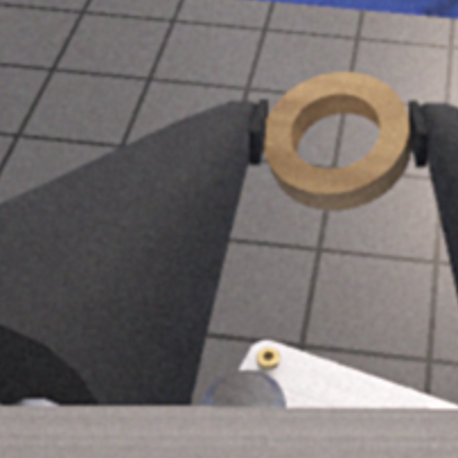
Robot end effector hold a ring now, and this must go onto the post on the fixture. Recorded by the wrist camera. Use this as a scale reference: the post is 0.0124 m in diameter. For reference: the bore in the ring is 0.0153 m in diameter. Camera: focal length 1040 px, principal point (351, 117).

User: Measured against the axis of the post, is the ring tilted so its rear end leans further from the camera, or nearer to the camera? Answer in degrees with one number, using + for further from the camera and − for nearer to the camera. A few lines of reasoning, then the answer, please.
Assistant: Lower end at (340, 149)
10 mm back along its center line: (330, 115)
If it were straight, that would be at (342, 105)
The difference has a component of 8.0 px nearer to the camera
At about 4.03 px/mm, that's 8.0 / 4.03 = 2.0 mm
Its rear end leans asin(2.0 / 10) = 12° that way, so its lower end points further from the camera
=> -12

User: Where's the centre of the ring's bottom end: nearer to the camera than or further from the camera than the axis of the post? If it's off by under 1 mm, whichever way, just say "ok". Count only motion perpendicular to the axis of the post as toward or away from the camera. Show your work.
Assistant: Lower end at (340, 149), post at (243, 398)
Gap along the axis ≈ 9.9 mm
Pushed straight on, it lands at (339, 190)
Its miss has a component of 204.7 px further from the camera
Scale that way ≈ 4.85 px/mm
Offset = 204.7 / 4.85 = 42.2 mm
=> further

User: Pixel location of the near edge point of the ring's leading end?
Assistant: (345, 210)

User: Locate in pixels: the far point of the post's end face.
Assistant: (244, 372)

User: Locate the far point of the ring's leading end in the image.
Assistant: (336, 93)

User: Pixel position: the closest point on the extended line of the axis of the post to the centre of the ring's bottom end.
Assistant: (241, 357)
